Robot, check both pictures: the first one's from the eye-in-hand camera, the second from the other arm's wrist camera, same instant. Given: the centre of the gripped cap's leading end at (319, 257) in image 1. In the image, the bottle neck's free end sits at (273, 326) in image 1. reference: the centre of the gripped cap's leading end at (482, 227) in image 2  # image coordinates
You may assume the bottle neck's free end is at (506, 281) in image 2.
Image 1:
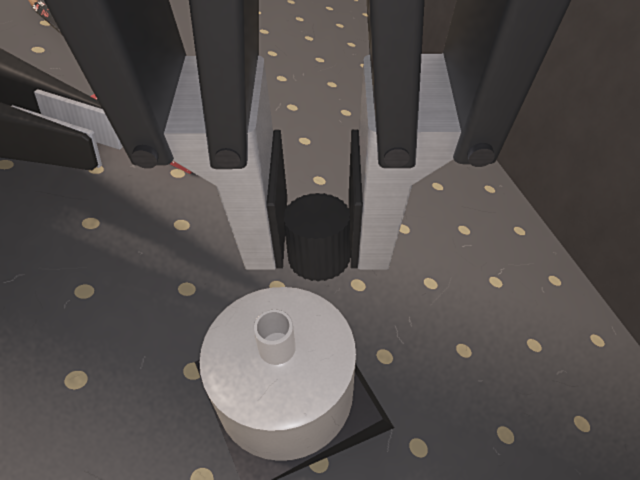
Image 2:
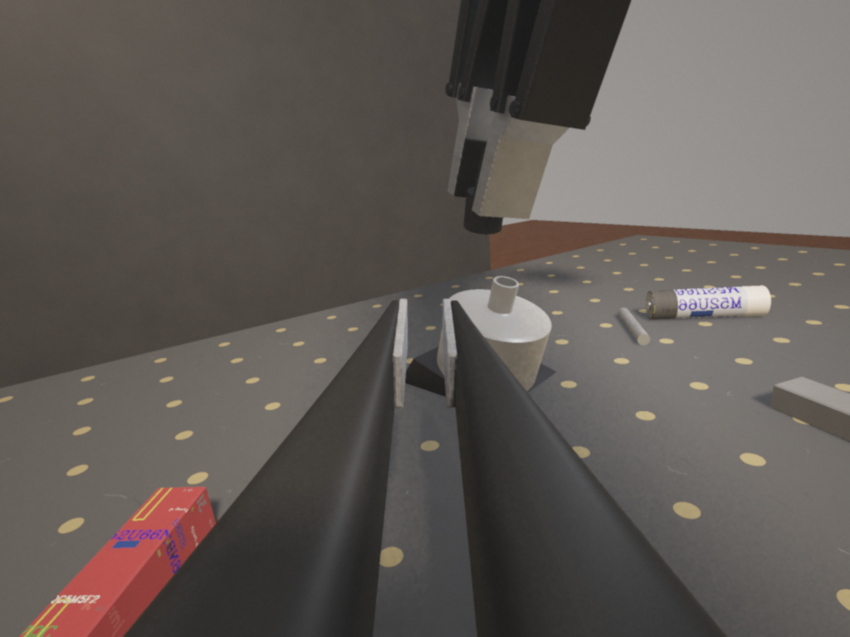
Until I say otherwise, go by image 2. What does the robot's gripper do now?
Tilt the gripped cap's back end 4.2° right and 3.6° away from the camera, pivoting on its leading end. Move the gripped cap 15.6 mm right and 6.9 mm towards the camera. Then push it straight on.
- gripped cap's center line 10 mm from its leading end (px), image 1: (317, 231)
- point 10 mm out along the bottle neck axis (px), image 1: (269, 308)
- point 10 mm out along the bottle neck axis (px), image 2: (511, 261)
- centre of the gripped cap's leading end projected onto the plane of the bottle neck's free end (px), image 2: (474, 269)
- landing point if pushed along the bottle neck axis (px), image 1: (320, 297)
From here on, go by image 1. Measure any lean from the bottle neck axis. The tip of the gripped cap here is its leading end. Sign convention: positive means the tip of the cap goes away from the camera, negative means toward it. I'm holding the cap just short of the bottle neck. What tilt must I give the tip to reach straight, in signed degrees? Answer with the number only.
5.5
